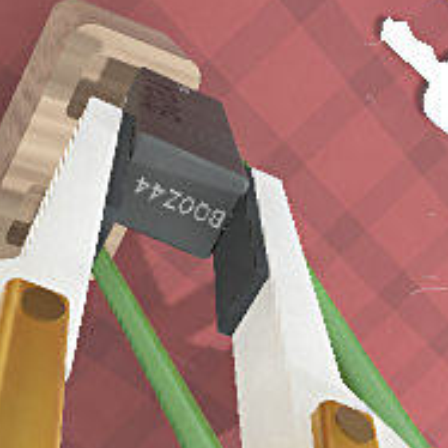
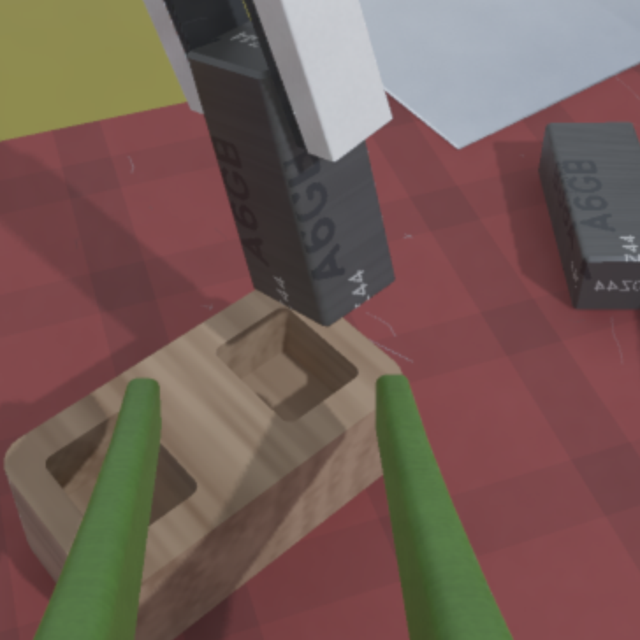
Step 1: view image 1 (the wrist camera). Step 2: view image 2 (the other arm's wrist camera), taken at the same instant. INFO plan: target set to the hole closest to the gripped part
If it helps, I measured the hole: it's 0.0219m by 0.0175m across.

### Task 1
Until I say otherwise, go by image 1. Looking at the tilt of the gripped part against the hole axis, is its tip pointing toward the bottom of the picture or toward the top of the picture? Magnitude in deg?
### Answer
down, 8 degrees
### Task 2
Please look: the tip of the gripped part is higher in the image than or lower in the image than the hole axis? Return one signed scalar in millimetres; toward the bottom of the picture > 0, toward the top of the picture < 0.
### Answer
-2.7
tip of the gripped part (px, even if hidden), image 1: (167, 115)
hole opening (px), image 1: (118, 97)
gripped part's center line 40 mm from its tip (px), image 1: (173, 186)
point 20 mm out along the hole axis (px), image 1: (141, 131)
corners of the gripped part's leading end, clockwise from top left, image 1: (142, 68), (220, 104), (191, 161), (114, 127)
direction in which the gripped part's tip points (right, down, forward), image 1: [-0.08, -0.26, 0.96]
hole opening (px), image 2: (286, 361)
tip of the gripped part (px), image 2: (323, 286)
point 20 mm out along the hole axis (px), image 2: (284, 286)
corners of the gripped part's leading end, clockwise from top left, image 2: (257, 289), (320, 248), (393, 282), (327, 327)
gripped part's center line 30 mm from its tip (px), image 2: (284, 131)
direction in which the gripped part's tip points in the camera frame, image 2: [0.23, 0.87, 0.44]
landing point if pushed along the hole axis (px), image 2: (323, 360)
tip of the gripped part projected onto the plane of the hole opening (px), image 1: (143, 83)
